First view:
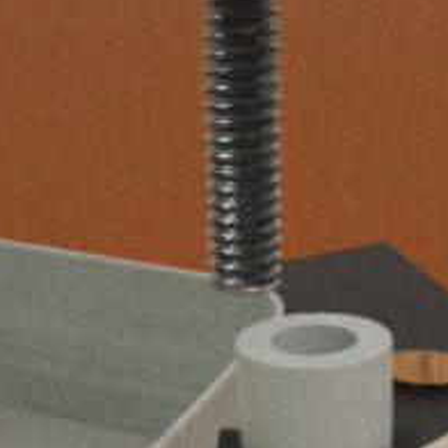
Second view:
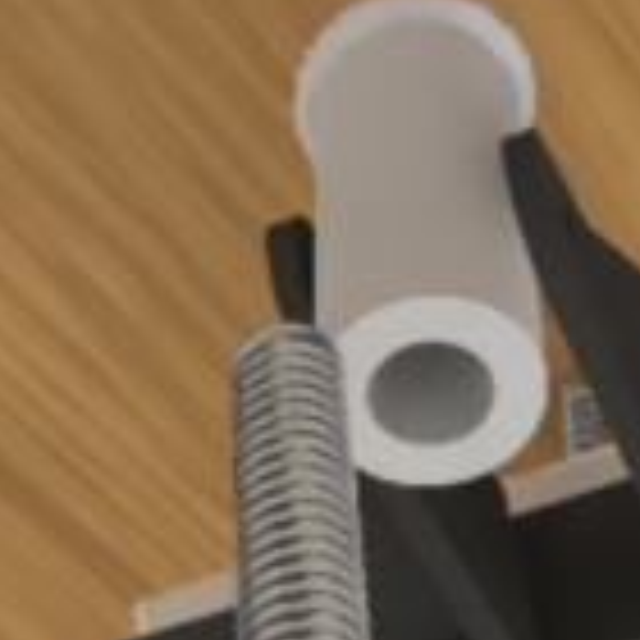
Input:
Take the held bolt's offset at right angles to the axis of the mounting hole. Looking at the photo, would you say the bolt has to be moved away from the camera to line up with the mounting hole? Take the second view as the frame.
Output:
Yes

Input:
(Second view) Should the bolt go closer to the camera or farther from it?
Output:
Farther

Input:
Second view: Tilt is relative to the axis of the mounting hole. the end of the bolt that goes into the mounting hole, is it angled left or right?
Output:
left

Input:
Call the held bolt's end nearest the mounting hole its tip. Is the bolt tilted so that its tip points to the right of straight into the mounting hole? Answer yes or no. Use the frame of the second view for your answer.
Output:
no

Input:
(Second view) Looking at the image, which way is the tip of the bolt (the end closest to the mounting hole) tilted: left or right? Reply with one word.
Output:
left

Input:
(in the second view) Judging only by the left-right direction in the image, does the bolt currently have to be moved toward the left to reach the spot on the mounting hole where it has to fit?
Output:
No
